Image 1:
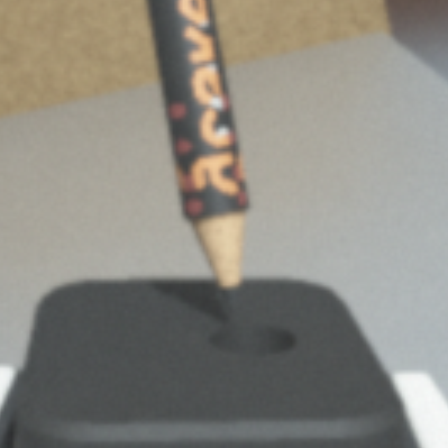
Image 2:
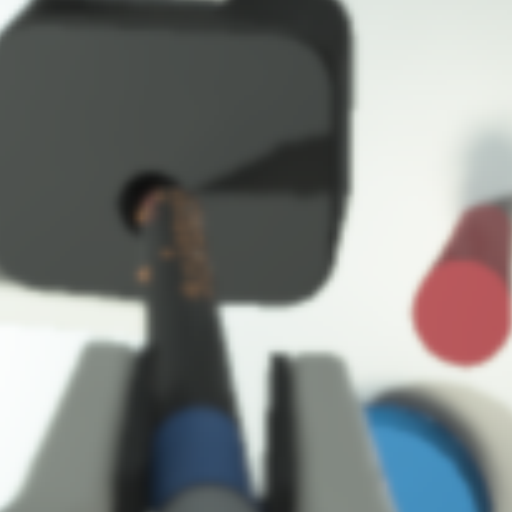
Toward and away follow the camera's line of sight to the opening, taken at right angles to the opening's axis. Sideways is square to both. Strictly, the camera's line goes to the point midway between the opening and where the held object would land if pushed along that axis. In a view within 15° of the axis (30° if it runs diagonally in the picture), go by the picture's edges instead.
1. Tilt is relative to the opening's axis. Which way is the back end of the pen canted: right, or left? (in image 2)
It's canted right.

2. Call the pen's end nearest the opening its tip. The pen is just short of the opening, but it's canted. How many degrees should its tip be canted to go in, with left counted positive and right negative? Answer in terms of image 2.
-6°

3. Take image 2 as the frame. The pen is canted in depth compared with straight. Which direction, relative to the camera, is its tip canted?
Away from the camera

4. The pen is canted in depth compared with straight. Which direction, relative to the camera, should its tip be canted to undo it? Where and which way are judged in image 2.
Toward the camera

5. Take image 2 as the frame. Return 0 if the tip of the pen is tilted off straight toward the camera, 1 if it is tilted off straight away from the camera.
1

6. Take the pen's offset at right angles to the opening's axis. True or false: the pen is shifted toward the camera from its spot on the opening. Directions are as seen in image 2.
True

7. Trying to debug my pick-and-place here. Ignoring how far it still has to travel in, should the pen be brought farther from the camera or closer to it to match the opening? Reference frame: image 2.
Farther

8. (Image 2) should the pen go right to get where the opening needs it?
no

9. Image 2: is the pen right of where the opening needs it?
yes
